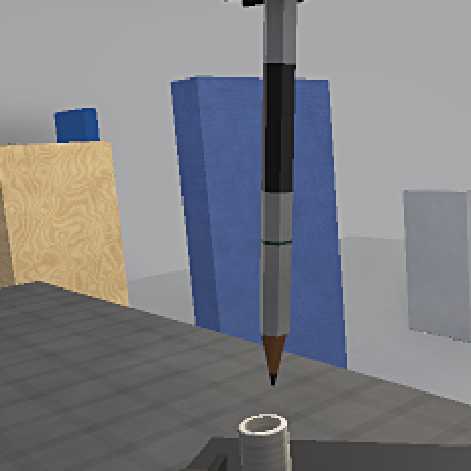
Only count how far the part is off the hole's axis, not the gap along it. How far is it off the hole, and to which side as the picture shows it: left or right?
4.0 mm to the right

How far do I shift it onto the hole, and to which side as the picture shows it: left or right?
4.0 mm to the left

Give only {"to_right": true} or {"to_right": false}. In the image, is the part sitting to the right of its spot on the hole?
{"to_right": true}

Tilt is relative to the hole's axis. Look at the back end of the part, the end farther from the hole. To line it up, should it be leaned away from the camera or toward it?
Away

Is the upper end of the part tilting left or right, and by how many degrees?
Right, 5 degrees

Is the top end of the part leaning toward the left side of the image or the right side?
Right side

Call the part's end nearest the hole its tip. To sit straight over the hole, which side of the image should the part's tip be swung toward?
Right
